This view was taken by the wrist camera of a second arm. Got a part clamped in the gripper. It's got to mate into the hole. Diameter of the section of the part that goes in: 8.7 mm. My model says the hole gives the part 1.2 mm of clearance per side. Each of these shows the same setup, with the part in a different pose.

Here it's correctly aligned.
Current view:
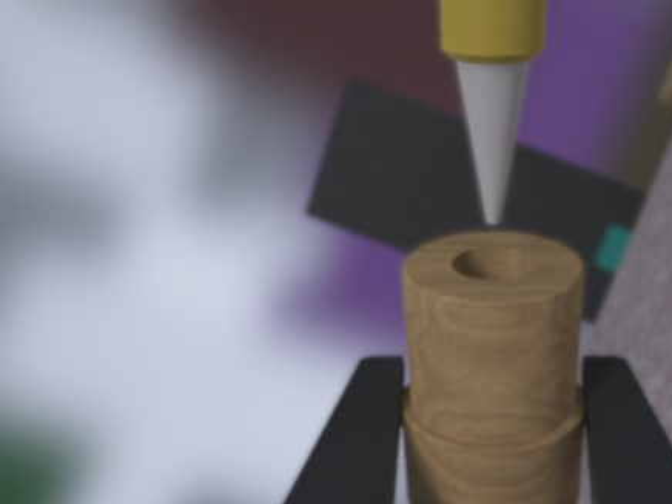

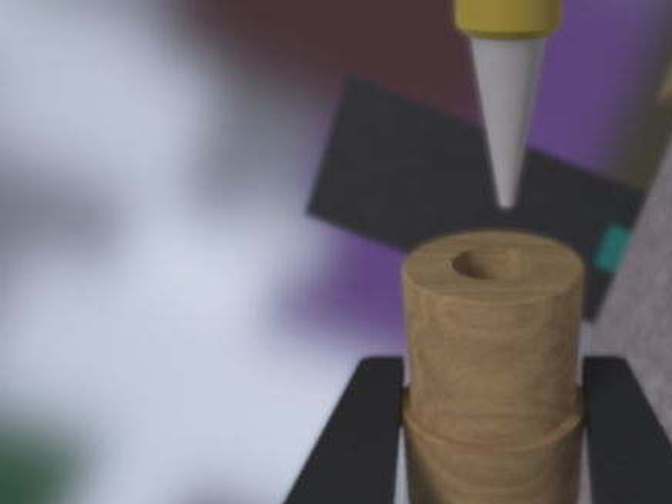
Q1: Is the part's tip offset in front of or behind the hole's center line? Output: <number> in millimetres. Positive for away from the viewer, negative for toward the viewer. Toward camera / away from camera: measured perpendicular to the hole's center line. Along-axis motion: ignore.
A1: -1
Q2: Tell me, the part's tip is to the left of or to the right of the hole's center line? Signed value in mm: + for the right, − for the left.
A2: 2
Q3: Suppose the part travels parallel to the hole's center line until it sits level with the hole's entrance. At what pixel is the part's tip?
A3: [506, 265]

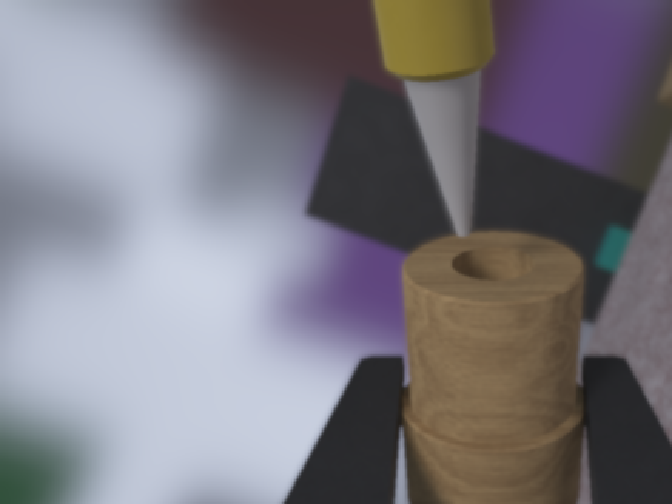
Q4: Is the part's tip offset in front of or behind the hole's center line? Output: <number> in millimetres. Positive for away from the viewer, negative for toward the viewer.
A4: -5
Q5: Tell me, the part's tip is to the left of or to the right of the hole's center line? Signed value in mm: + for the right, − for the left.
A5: -4
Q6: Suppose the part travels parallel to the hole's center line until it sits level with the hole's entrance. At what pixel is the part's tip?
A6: [464, 278]
